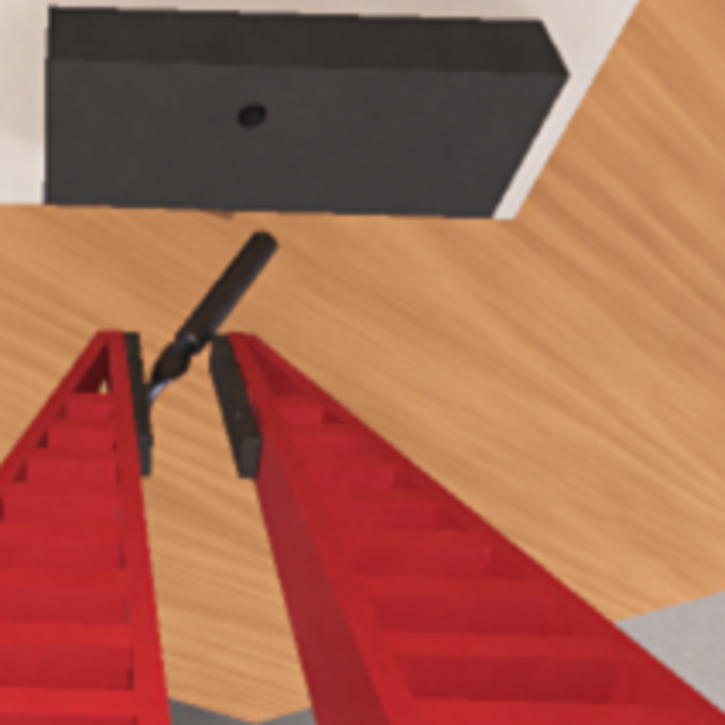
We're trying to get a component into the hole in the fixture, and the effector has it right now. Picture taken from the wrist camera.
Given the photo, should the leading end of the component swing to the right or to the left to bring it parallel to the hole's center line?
left
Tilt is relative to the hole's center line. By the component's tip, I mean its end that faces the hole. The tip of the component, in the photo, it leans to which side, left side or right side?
right
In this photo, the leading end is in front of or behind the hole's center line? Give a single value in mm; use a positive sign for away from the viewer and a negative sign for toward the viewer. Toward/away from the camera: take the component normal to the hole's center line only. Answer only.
1
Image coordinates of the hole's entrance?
(252, 116)
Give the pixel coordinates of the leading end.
(266, 240)
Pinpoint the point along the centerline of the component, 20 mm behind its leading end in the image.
(203, 323)
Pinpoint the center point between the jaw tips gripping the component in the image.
(173, 349)
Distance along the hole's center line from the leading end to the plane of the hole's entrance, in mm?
30 mm
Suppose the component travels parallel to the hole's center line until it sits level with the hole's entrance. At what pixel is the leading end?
(246, 119)
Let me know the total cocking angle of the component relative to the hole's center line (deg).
34°
